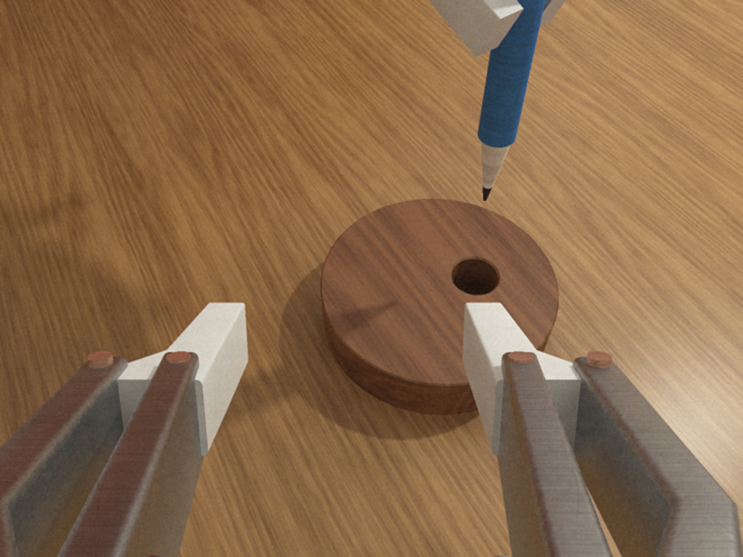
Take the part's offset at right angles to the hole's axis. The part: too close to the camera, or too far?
Too far
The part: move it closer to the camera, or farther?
Closer
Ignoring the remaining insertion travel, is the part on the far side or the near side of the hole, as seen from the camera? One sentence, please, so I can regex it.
It is on the far side.
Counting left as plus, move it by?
-1.8 mm
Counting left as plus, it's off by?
1.8 mm
